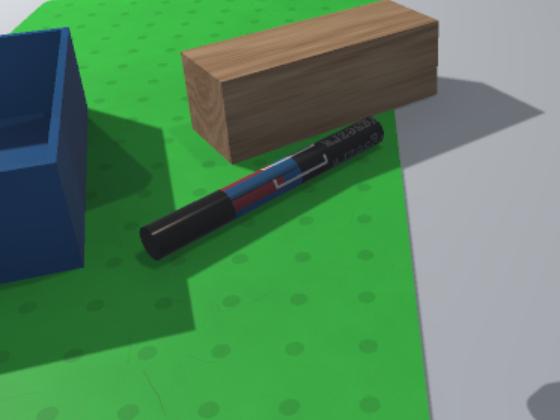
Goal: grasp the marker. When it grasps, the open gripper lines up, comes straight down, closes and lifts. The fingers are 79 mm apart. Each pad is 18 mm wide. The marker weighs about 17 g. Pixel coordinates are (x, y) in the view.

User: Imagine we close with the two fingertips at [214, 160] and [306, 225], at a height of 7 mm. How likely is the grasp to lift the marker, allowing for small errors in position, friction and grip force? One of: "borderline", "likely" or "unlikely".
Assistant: borderline
